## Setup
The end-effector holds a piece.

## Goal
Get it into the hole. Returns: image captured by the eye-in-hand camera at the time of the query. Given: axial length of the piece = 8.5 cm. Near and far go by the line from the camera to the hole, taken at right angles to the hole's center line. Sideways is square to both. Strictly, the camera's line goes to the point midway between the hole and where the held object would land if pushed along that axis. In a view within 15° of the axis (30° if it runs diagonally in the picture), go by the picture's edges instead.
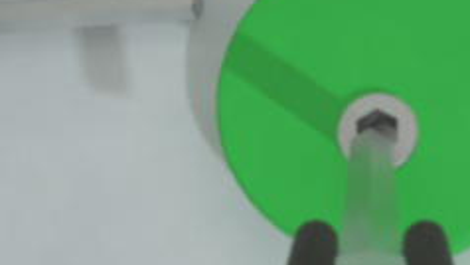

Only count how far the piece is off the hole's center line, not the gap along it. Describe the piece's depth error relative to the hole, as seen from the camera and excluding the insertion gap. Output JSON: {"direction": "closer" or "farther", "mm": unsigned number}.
{"direction": "closer", "mm": 4}

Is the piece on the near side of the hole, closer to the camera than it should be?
Yes

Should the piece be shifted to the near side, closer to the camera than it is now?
No

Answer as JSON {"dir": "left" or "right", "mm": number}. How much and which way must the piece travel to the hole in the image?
{"dir": "right", "mm": 3}

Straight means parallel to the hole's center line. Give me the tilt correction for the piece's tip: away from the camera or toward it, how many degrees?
Toward the camera, 27°
